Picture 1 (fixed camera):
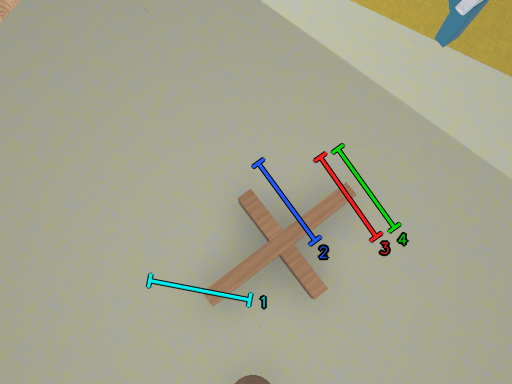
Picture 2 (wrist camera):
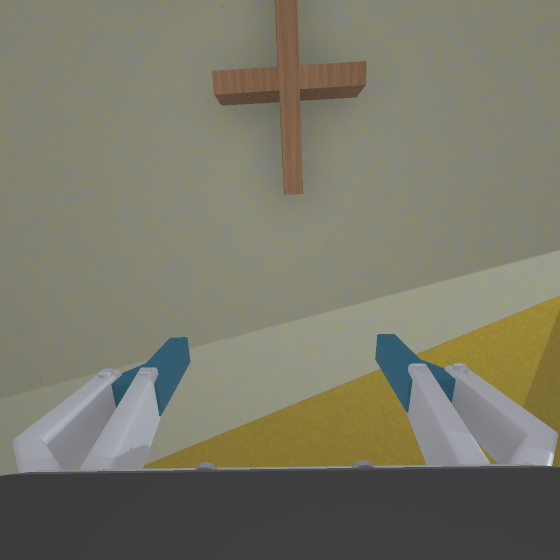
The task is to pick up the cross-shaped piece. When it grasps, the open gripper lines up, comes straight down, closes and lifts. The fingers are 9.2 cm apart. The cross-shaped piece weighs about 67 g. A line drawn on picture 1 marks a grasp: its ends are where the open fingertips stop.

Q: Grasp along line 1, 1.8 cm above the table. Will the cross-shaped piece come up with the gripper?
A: No
